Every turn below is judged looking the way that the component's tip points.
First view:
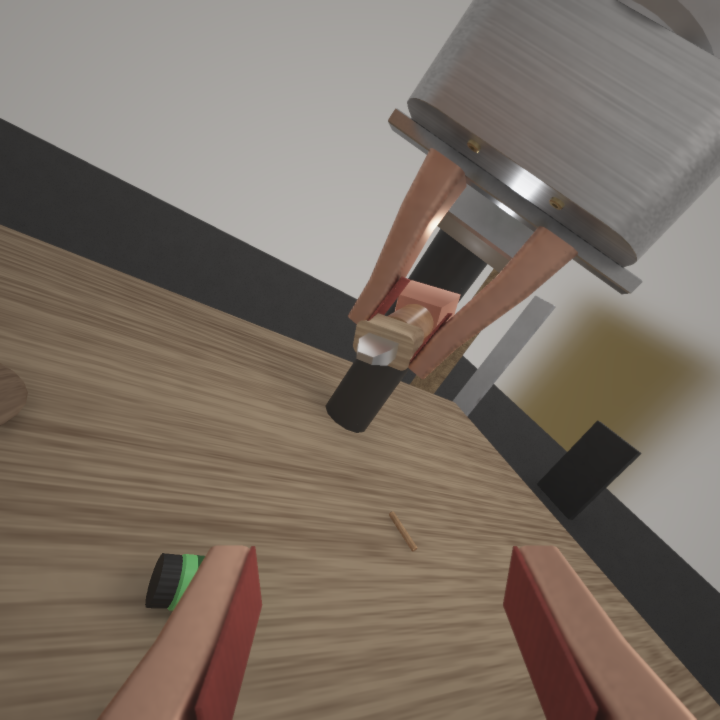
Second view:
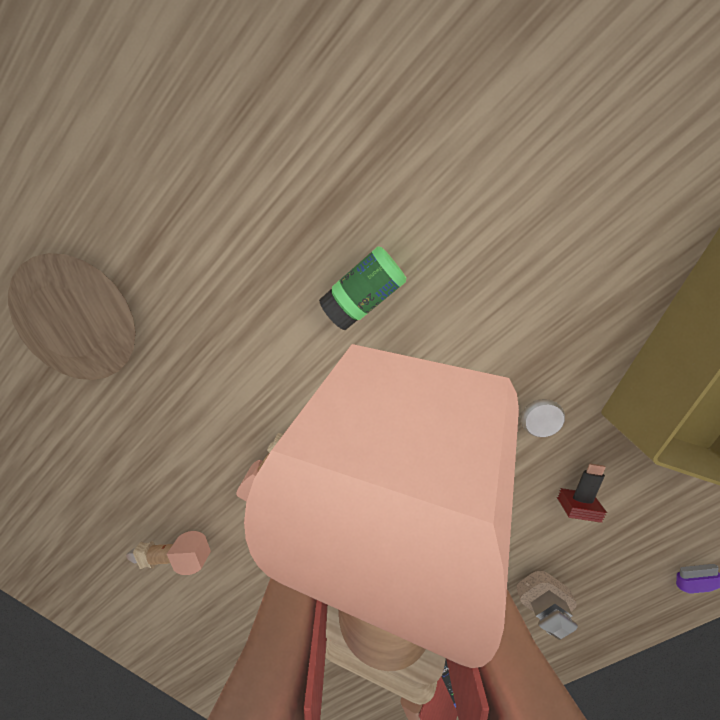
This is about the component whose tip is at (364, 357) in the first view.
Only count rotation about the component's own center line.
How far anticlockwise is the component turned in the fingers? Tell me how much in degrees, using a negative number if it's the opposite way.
-21.5
